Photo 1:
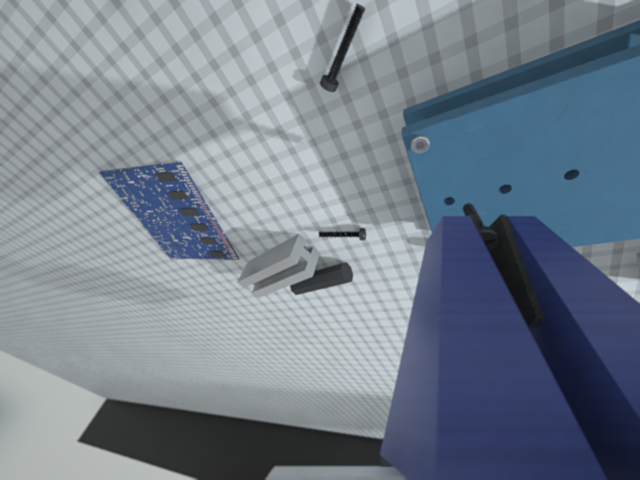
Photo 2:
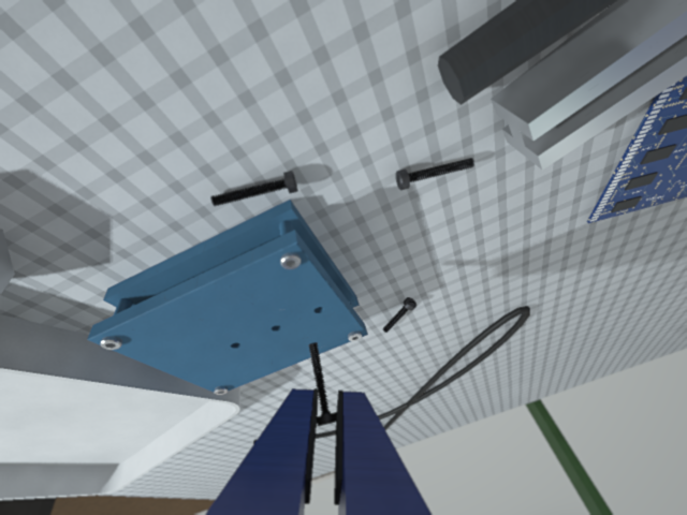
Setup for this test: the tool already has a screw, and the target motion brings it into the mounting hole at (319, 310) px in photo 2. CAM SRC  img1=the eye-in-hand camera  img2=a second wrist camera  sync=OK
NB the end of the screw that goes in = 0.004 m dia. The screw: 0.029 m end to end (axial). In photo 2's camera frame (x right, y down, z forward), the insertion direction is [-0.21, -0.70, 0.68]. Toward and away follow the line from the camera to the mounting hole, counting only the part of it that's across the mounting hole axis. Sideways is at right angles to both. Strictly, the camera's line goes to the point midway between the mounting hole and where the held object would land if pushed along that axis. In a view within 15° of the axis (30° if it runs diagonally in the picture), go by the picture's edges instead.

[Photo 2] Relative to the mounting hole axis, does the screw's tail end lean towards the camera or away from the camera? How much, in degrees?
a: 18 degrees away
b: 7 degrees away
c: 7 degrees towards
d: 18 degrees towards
a

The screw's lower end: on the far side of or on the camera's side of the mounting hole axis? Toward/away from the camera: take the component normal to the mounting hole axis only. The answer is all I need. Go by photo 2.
Far side
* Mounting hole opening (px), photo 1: (449, 201)
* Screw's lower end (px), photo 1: (468, 207)
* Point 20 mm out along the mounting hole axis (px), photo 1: (453, 233)
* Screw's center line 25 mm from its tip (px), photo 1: (482, 235)
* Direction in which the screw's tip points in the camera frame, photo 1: [0.27, -0.44, 0.86]
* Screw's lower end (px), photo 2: (312, 343)
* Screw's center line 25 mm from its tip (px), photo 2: (325, 410)
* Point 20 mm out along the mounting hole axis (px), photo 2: (327, 353)
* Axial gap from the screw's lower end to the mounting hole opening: 0.0114 m
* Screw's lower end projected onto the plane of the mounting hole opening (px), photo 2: (309, 320)
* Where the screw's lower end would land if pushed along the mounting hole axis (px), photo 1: (464, 190)

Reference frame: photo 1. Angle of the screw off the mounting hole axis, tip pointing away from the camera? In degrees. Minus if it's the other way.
17

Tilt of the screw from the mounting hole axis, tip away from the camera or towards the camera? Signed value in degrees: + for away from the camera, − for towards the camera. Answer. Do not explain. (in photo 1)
17
